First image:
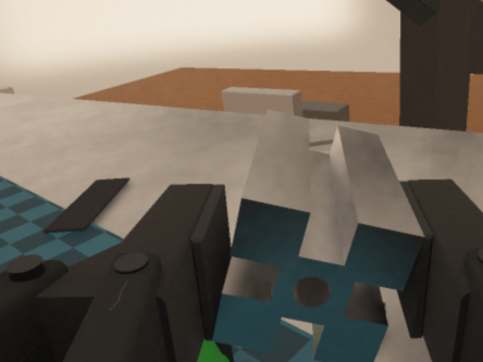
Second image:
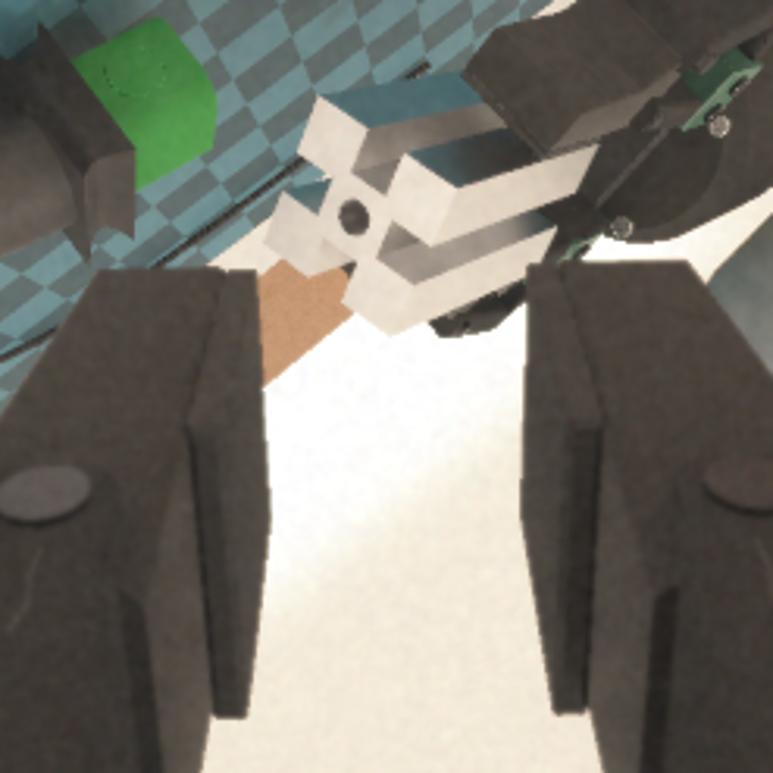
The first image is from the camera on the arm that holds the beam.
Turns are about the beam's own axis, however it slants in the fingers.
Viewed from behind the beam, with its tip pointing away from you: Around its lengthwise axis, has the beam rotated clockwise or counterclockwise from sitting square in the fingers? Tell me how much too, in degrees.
15° clockwise
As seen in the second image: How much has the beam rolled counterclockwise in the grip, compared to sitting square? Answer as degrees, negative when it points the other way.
+15
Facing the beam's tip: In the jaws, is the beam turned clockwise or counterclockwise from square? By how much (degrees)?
15° counterclockwise
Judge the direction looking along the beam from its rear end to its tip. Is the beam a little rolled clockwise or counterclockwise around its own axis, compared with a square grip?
clockwise
